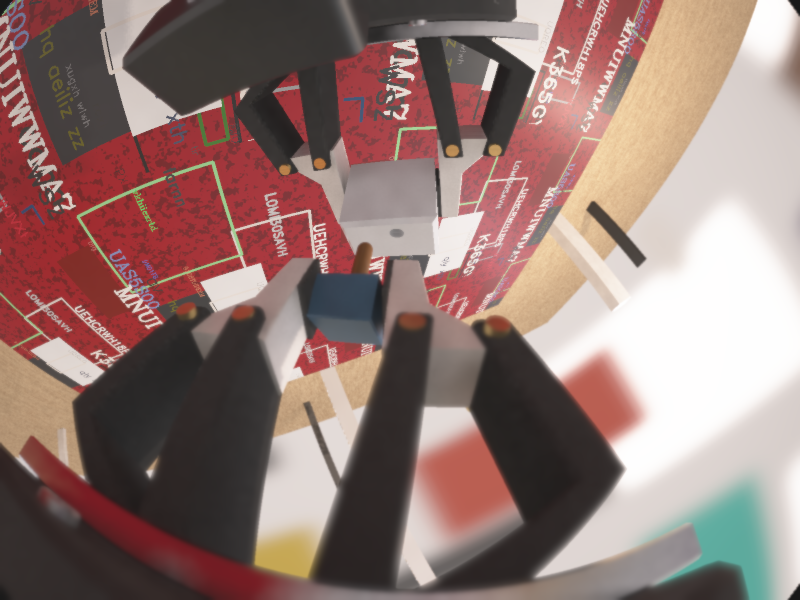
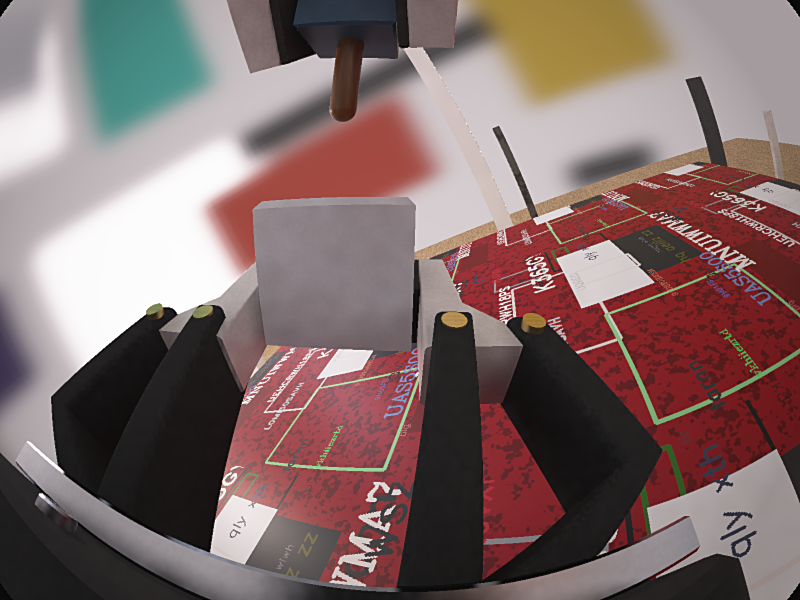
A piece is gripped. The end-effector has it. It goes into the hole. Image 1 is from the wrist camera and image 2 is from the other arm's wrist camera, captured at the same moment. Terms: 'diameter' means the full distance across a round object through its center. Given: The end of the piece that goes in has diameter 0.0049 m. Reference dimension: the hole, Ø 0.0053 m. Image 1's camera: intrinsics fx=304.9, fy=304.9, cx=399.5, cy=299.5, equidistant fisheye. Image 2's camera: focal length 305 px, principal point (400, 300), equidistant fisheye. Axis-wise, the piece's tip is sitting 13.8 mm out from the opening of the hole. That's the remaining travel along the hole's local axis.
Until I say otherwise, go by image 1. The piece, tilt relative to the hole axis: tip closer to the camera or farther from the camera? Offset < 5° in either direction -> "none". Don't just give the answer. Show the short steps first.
Tip at (366, 243)
20 mm back along its center line: (353, 301)
If it were straight, that would be at (359, 304)
The difference has a component of 1.7 px closer to the camera
At about 1.48 px/mm, that's 1.7 / 1.48 = 1.1 mm
Its rear end leans asin(1.1 / 20) = 3° that way, so its tip points farther from the camera
Final answer: none
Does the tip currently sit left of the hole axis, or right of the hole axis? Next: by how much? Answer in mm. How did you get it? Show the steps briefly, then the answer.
Tip at (366, 243), hole at (396, 233)
Gap along the axis ≈ 13.8 mm
Pushed straight in, it lands at (370, 209)
Its miss has a component of 27.9 px left
Scale that way ≈ 2.9 px/mm
Offset = 27.9 / 2.9 = 9.6 mm
Final answer: Left, 9.6 mm
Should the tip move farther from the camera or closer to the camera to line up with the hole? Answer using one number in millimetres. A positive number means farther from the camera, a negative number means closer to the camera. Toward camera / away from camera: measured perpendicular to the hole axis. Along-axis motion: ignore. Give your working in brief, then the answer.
Image 1: tip at (366, 243), hole at (396, 233)
Image 2: tip at (341, 121), hole at (324, 198)
Let g be the gap along the axis, d the offset away from image 1's camera, and s the offset to the right in image 1
s ≈ -9.6 mm
In image 1 it looks 3.7 mm out along the axis: 0.8 g + 0.6 d + 0.03 s = 3.7
In image 2 it looks 14.1 mm out along the axis: 1.0 g - 0.02 d - 0.01 s = 14.1
Solving: g = 13.8 mm, d = -11.7 mm
Final answer: 11.7
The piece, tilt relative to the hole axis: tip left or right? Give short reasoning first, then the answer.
Tip at (366, 243)
20 mm back along its center line: (353, 301)
If it were straight, that would be at (359, 304)
The difference has a component of 6.3 px left
At about 3.66 px/mm, that's 6.3 / 3.66 = 1.7 mm
Its rear end leans asin(1.7 / 20) = 5° that way, so its tip points right
Final answer: Right
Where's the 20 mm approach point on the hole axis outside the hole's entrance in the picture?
(393, 282)
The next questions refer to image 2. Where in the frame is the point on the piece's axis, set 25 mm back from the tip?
(356, 6)
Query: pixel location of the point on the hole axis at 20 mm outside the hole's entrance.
(326, 113)
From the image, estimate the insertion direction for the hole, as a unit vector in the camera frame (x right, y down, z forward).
[-0.02, 0.95, 0.31]
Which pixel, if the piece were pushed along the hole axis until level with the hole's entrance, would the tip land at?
(340, 196)
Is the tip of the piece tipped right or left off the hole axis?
Left
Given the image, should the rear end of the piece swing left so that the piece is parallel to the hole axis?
Yes
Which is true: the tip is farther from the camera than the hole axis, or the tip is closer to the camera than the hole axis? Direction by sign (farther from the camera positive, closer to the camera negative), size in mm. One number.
-14.8
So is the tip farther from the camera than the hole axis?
No
